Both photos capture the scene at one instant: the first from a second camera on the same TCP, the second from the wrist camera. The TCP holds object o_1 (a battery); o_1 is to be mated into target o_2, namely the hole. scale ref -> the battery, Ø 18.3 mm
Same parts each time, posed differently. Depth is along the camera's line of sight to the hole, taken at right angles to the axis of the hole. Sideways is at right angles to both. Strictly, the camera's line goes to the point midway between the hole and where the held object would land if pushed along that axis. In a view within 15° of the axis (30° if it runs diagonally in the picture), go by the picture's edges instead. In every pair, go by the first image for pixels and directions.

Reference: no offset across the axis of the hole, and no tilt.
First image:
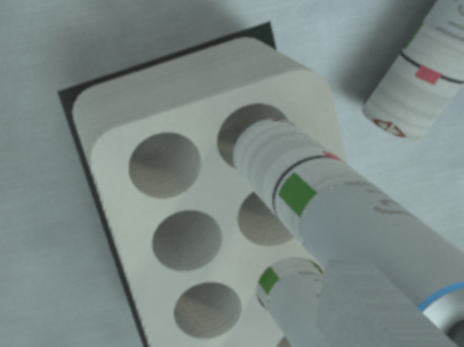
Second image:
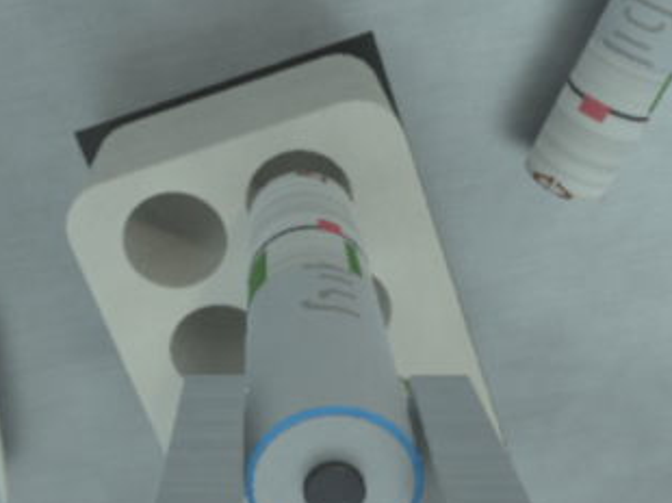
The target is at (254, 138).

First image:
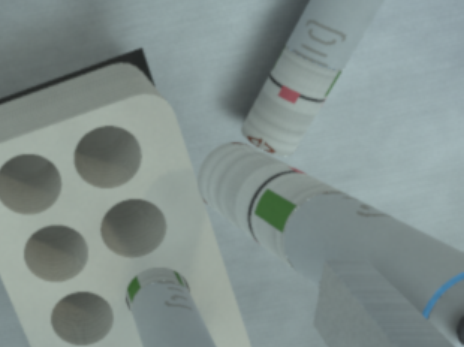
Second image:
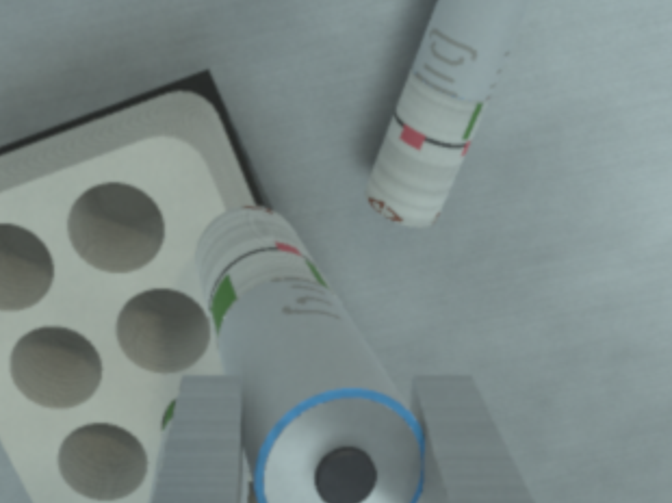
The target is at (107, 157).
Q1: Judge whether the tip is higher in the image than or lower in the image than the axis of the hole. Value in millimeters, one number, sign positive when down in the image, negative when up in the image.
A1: -4.3
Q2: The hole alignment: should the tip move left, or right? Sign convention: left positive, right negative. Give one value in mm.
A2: 26.8

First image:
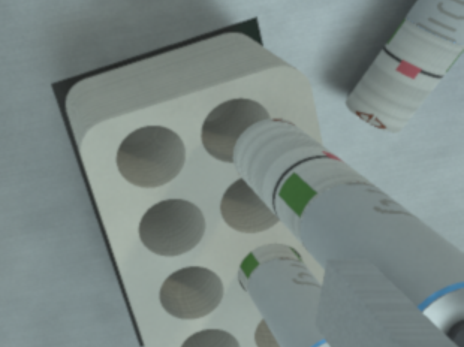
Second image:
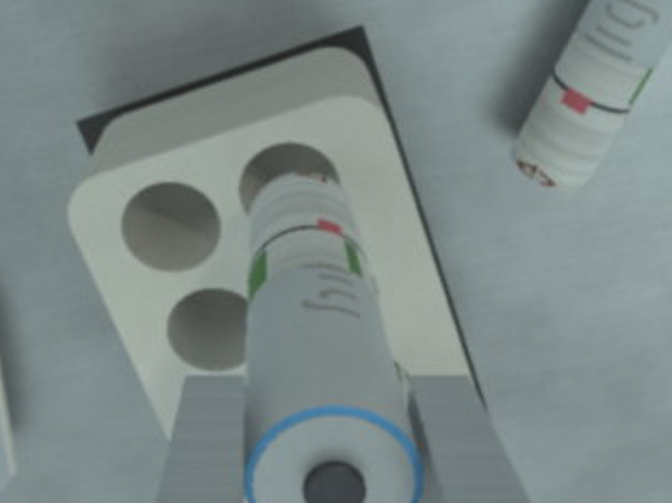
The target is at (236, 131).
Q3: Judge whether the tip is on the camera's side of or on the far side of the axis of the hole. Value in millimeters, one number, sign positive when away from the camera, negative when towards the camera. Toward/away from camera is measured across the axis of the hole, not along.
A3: -0.1
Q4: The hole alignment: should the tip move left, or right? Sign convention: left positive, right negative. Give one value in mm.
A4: 2.3
